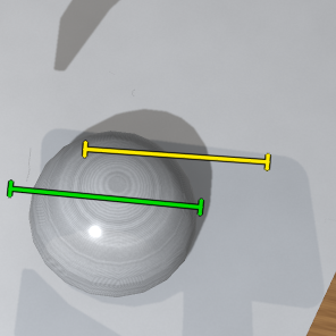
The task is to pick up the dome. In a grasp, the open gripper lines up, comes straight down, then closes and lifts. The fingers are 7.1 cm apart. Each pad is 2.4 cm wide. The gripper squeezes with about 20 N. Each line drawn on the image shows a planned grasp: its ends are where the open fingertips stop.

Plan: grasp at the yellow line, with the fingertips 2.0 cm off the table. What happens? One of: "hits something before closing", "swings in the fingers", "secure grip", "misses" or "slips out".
hits something before closing
